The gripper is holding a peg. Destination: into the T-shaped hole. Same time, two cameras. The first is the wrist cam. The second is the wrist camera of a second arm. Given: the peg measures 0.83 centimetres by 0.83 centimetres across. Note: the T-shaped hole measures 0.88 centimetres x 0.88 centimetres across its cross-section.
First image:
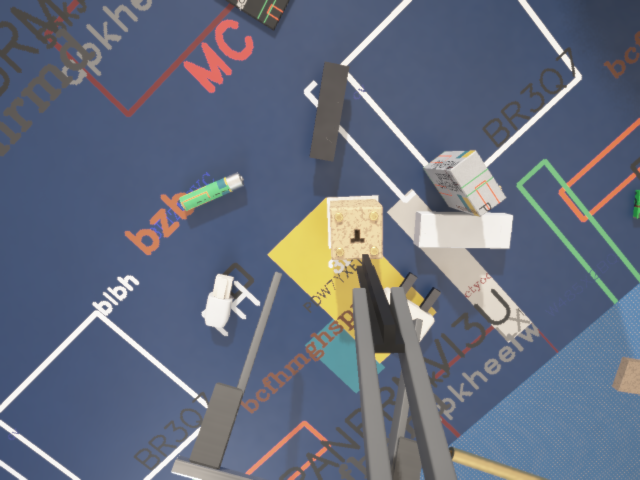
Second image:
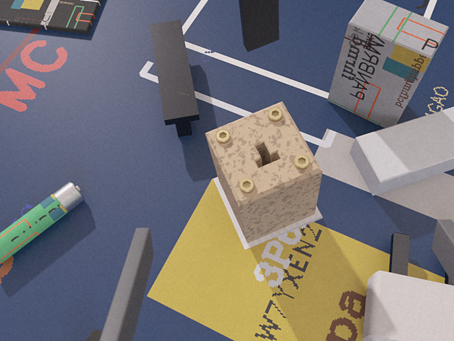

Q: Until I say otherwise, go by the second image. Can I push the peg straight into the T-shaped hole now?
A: Yes. It's lined up and straight, so guide it straight in.
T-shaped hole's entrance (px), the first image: (357, 236)
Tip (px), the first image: (365, 262)
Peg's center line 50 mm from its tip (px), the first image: (376, 296)
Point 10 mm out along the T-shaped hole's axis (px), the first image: (358, 239)
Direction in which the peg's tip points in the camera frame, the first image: [0.03, -0.19, 0.98]
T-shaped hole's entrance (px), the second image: (264, 153)
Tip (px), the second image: (256, 34)
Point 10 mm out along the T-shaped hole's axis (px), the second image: (263, 139)
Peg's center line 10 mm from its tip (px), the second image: (254, 3)
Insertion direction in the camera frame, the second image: [0.11, 0.43, 0.89]
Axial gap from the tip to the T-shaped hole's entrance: 62.1 mm
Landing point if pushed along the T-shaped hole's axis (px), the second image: (264, 153)
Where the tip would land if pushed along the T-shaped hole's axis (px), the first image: (357, 236)
